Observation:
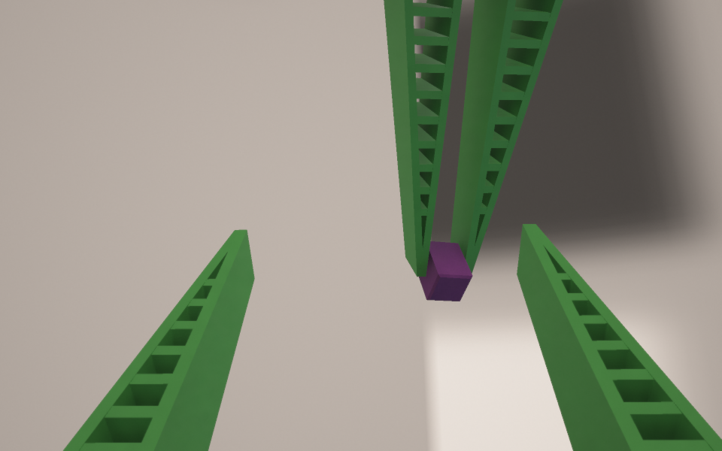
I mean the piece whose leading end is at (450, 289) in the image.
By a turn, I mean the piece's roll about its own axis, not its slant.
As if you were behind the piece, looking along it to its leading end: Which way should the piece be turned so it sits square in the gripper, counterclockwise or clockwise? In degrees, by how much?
clockwise, 7.8°
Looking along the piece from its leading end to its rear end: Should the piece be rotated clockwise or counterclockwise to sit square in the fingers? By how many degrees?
counterclockwise, 7.8°
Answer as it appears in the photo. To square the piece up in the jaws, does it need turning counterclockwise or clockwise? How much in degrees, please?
counterclockwise, 7.8°
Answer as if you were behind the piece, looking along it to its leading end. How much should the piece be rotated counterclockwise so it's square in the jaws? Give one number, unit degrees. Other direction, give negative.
-7.8
